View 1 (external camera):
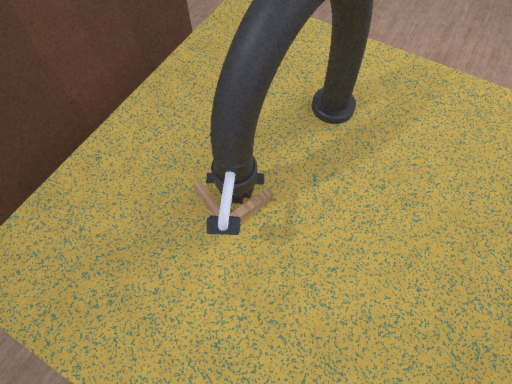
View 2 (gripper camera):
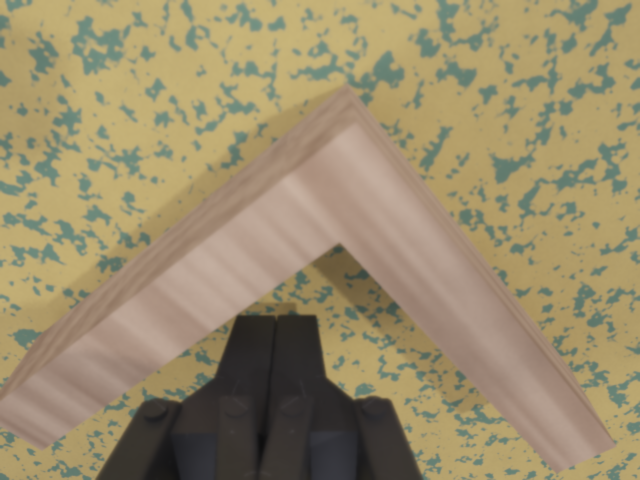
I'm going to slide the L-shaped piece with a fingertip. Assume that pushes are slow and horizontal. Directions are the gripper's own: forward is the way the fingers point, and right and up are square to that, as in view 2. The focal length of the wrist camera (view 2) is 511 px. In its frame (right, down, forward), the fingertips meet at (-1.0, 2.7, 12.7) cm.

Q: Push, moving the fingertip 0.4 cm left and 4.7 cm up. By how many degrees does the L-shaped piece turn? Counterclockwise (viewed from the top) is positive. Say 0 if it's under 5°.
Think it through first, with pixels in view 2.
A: The push goes from (278, 347) to (249, 170).
In view 2, it goes mostly up.
The center of mass is at (320, 298). Projected to the push's height, it's at (320, 285).
The push's line passes left of the center of mass.
Pushing up, left of the center of mass, turns it clockwise.
Answer: -33
